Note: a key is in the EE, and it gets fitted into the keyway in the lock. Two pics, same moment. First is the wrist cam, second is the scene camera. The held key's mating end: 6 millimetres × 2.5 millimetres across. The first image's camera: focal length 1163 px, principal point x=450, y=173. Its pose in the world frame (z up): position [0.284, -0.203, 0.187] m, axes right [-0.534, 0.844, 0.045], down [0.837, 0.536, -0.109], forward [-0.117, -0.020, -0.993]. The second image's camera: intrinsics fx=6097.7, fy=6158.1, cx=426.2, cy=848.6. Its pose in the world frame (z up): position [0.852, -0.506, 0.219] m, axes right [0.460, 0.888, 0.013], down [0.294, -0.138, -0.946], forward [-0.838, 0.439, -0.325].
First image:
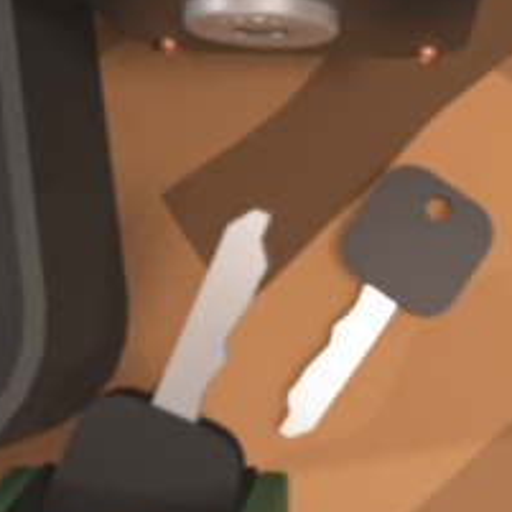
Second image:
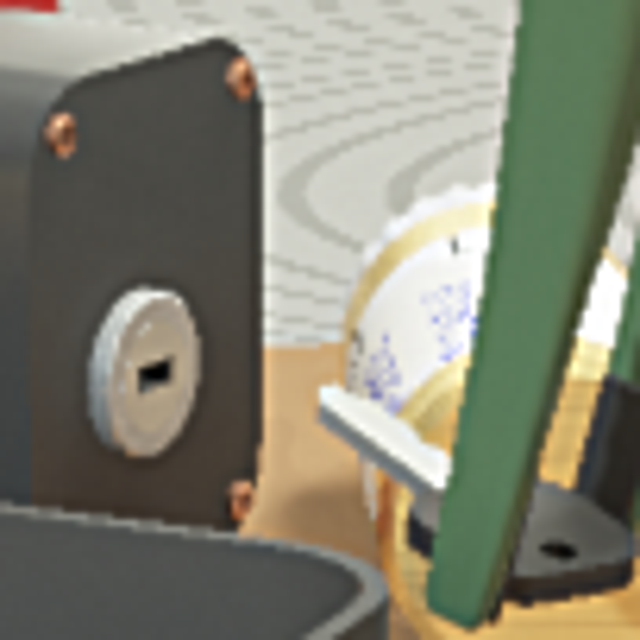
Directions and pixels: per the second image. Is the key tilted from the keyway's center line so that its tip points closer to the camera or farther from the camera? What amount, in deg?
Farther, 18°
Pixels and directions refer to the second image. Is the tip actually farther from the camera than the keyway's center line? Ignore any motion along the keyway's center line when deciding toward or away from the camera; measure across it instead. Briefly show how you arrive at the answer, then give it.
The second image: tip at x=326, y=396, keyway at x=154, y=375
The first image: tip at x=264, y=211, keyway at x=261, y=31
Let g be the gap along the axis, d the offset away from the second image's camera, and s the offset downward in the second image
s ≈ -0.9 mm
In the second image it looks 18.6 mm out along the axis: 0.84 g + 0.54 d = 18.6
In the first image it looks 1.1 mm across the axis (right is positive): 0.98 d - 0.18 s = 1.1
Solving: g = 21.5 mm, d = 1.0 mm
Final answer: Yes
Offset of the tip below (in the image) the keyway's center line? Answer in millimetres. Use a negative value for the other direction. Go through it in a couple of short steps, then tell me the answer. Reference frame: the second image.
Tip at x=326, y=396, keyway at x=154, y=375
Gap along the axis ≈ 21.5 mm
Pushed straight in, it lands at x=160, y=367
Its miss has a component of 8.6 px up in the image
Scale that way ≈ 9.26 px/mm
Offset = 8.6 / 9.26 = 0.9 mm
Final answer: -0.9
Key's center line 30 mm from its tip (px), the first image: x=165, y=441
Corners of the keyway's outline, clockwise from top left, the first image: x=232, y=27, x=287, y=29, x=290, y=35, x=236, y=33
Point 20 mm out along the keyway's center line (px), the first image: x=254, y=199
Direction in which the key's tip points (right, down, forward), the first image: [0.41, -0.91, -0.09]
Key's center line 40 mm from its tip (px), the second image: x=543, y=556
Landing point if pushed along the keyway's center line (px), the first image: x=271, y=30
